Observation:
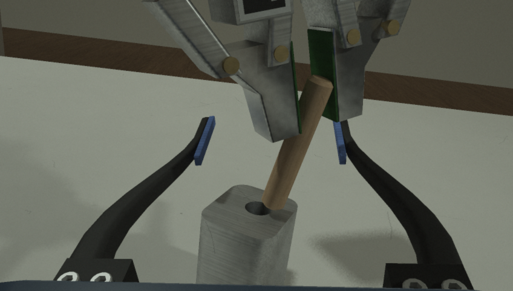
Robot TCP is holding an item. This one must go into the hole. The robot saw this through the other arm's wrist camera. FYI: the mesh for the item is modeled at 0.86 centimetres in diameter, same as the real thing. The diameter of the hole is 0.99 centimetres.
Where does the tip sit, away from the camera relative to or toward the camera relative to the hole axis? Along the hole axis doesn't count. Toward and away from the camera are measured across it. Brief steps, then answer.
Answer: Tip at (271, 205), hole at (258, 208)
Gap along the axis ≈ 2.8 mm
Pushed straight in, it lands at (270, 211)
Its miss has a component of 1.8 px toward the camera
Scale that way ≈ 1.39 px/mm
Offset = 1.8 / 1.39 = 1.3 mm
Answer: Toward

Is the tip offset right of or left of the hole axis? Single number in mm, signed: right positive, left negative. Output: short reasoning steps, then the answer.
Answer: Tip at (271, 205), hole at (258, 208)
Gap along the axis ≈ 2.8 mm
Pushed straight in, it lands at (270, 211)
Its miss has a component of 12.6 px right
Scale that way ≈ 2.76 px/mm
Offset = 12.6 / 2.76 = 4.6 mm
Answer: 4.6

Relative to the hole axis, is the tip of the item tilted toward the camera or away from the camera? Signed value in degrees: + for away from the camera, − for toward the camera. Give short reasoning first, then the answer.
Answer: If it were straight, the item would be seen about 61° from end-on
It's seen about 60° from end-on
Its top leans 61 - 60 = 1° toward the camera, so its tip points away from the camera
Answer: 1

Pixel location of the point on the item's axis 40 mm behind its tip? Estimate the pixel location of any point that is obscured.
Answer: (311, 103)

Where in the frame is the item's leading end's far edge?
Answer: (272, 200)

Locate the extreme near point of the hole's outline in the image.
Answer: (257, 215)

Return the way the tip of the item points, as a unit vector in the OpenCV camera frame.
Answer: [-0.31, 0.87, 0.39]

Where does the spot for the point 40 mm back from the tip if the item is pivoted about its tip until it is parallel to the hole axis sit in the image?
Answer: (288, 97)
